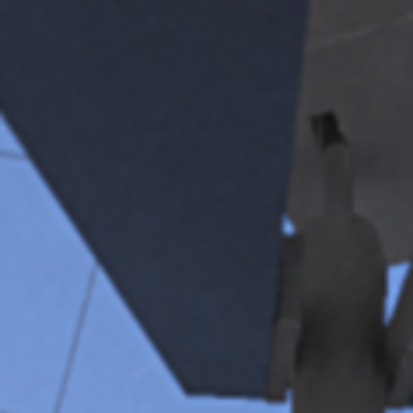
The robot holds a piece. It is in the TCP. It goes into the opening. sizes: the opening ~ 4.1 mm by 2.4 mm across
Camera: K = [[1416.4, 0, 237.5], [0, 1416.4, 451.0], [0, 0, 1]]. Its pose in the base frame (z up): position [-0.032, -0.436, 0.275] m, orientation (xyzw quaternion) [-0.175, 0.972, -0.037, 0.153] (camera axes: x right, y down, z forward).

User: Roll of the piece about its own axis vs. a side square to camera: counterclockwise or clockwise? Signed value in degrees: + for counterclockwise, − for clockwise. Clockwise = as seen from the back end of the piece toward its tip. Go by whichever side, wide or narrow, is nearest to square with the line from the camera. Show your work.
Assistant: Across its tip, its midline runs from [329, 160] to [349, 156]
Square to the camera, that would run from [329, 158] to [349, 158]
So it's rolled about 14° counterclockwise
Answer: 14
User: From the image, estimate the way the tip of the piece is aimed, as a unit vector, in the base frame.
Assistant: [0.41, -0.76, -0.50]
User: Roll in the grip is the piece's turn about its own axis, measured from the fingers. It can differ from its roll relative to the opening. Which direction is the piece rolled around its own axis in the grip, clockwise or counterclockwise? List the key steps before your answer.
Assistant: Across its tip, its midline runs from [329, 160] to [349, 156]
Square in the fingers, that would run from [329, 158] to [349, 159]
So it's rolled about 19° counterclockwise
Answer: counterclockwise
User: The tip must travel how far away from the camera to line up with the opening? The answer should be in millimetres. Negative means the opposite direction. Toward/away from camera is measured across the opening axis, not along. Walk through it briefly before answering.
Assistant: Tip at [339, 158], opening at [327, 132]
Gap along the axis ≈ 0.2 mm
Pushed straight in, it lands at [339, 157]
Its miss has a component of 25.7 px farther from the camera
Scale that way ≈ 8.56 px/mm
Offset = 25.7 / 8.56 = 3.0 mm
Answer: -3.0
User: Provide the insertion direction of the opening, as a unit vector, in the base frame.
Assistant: [0.42, -0.75, -0.50]
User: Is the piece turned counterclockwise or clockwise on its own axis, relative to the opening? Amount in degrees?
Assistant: clockwise, 4°
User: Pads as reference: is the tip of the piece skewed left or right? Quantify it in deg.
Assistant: 0°
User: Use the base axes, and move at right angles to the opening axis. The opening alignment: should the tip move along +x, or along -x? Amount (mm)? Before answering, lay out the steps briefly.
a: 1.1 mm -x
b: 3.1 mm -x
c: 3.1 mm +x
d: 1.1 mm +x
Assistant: Move right ≈ -1.1 mm, along [-0.91, -0.37, -0.21]
Move farther from the camera ≈ -3.0 mm, along [-0.02, 0.55, -0.84]
x: -1.1 × -0.91 + -3.0 × -0.02 = 1.1 mm
Answer: d
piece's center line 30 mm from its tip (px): [339, 403]
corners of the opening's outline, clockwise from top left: [307, 118], [332, 111], [346, 145], [322, 152]
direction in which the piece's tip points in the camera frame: [0.04, -0.78, 0.62]
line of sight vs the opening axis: 39°
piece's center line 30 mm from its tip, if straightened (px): [344, 402]
